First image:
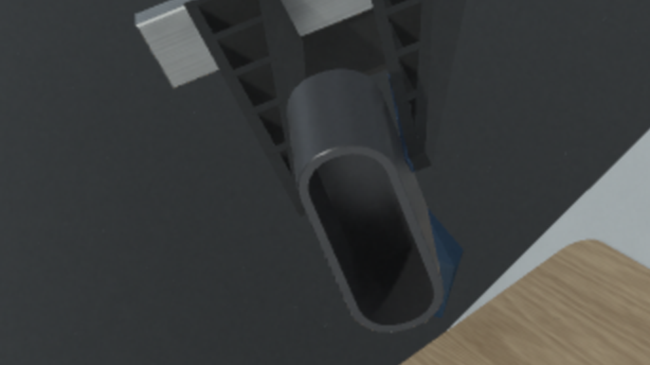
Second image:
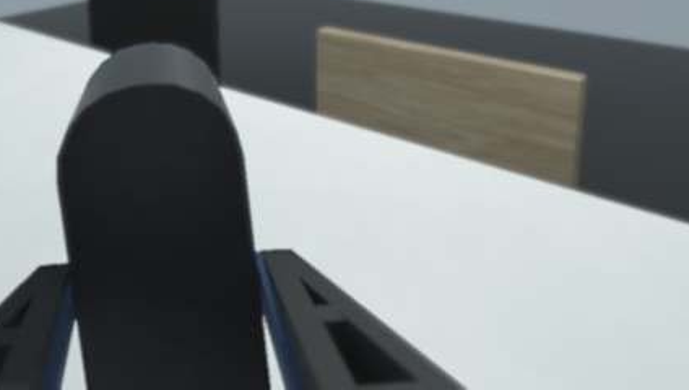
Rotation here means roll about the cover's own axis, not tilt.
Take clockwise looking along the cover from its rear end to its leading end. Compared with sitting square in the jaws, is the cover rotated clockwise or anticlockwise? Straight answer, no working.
Anticlockwise
